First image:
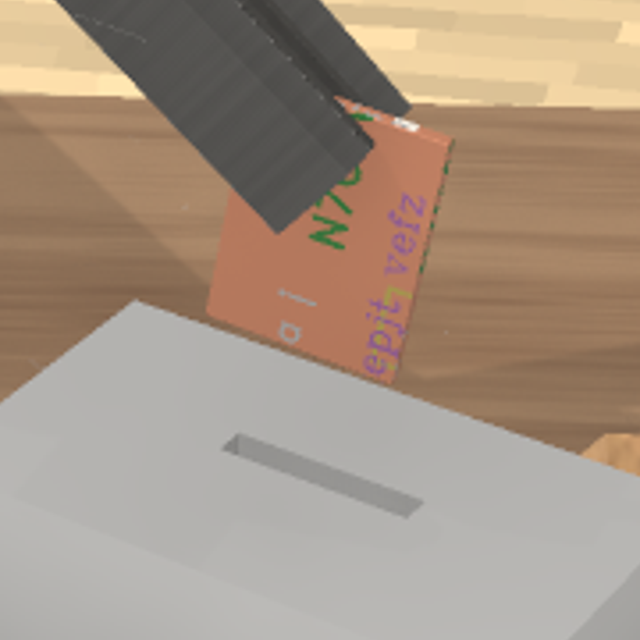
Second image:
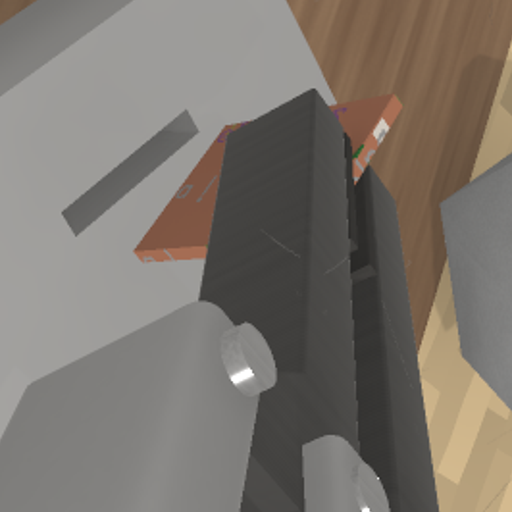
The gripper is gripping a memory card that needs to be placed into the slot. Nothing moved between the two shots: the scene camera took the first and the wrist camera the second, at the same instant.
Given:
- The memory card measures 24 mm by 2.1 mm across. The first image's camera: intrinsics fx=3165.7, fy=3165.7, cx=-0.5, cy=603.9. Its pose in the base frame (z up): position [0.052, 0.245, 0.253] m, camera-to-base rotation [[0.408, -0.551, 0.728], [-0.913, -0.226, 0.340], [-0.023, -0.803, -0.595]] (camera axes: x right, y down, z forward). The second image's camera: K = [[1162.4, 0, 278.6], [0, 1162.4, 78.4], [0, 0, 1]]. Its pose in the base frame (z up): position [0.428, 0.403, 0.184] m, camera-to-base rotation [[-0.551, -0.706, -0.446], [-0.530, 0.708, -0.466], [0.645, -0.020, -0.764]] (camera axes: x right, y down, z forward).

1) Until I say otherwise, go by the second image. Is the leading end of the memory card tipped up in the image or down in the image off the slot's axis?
down
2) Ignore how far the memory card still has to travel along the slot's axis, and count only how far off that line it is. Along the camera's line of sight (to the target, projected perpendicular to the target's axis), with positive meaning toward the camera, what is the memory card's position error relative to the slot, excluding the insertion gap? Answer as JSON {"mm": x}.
{"mm": 3}
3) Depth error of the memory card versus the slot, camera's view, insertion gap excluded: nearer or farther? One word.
nearer
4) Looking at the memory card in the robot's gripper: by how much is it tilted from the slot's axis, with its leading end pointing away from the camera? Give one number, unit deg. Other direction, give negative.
-2.8
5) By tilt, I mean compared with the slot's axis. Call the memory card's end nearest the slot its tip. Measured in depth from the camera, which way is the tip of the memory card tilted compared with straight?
Toward the camera
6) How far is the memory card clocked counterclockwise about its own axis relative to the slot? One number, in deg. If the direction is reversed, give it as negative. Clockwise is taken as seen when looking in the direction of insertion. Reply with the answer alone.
8.7
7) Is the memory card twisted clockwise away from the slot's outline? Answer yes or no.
No
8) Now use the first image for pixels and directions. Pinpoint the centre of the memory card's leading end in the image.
(300, 346)
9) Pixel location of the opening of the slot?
(321, 474)
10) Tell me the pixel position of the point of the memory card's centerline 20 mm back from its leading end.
(332, 199)
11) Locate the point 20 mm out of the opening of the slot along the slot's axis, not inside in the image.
(327, 332)
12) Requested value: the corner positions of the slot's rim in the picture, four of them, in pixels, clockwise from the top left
(219, 449), (238, 432), (425, 501), (406, 518)
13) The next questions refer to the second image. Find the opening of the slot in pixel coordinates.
(133, 170)
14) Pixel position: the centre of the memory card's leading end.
(184, 191)
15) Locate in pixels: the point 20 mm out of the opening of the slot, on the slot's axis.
(214, 176)
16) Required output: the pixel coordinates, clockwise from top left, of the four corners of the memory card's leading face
(224, 125), (232, 136), (141, 262), (131, 251)
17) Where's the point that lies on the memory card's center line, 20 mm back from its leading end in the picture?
(286, 177)
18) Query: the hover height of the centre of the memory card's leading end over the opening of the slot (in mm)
17
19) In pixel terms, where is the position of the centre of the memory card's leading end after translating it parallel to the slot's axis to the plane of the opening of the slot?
(117, 185)
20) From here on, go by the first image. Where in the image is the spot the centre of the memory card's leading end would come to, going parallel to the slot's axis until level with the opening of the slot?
(296, 466)
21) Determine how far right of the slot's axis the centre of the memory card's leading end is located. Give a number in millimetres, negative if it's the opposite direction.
-3
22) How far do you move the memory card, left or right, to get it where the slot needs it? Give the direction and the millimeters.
3 mm right
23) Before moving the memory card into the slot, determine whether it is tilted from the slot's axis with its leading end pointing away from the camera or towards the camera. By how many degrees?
0.1° towards
